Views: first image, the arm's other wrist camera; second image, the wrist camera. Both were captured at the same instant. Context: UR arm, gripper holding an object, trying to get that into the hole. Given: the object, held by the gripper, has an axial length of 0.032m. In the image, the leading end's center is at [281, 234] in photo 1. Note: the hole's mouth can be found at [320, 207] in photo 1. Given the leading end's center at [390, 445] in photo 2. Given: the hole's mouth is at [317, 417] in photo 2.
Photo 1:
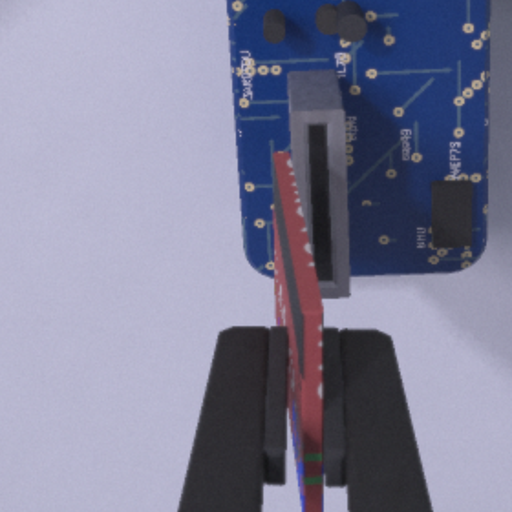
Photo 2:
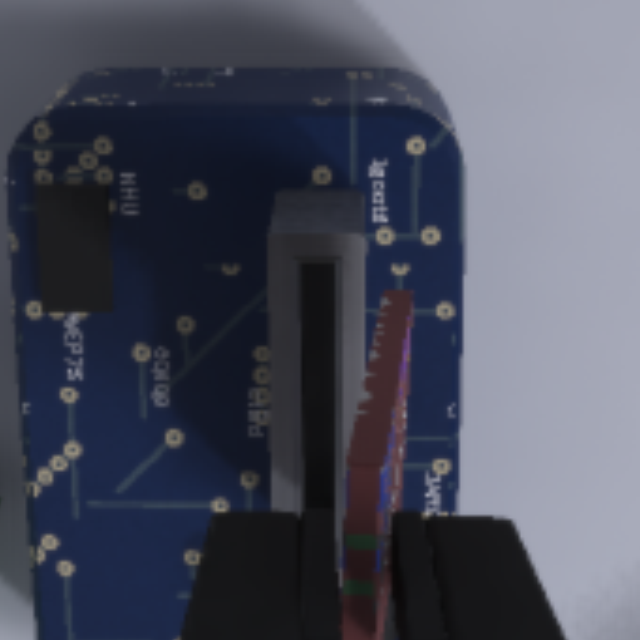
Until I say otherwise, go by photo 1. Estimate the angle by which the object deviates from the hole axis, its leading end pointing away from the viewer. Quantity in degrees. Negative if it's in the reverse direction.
0
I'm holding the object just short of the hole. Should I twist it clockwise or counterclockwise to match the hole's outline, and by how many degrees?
Counterclockwise, 2 degrees.
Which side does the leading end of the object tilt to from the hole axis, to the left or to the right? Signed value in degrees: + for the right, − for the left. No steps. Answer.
-5
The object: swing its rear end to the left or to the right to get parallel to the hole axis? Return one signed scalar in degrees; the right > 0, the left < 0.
-5
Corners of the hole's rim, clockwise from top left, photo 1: [307, 127], [327, 126], [333, 284], [315, 284]
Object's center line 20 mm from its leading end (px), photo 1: [299, 335]
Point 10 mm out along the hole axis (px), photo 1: [325, 249]
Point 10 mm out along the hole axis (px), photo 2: [314, 468]
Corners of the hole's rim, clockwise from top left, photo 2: [299, 264], [334, 264], [333, 561], [301, 560]
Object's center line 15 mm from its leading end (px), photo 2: [376, 531]
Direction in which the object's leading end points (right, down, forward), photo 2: [0.13, -0.29, 0.95]
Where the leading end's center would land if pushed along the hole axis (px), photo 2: [388, 416]
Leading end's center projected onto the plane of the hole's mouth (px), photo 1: [281, 210]
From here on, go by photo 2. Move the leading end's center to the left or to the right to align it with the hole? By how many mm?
Left, 5 mm
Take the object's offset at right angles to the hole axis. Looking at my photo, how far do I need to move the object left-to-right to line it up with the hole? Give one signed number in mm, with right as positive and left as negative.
-5 mm
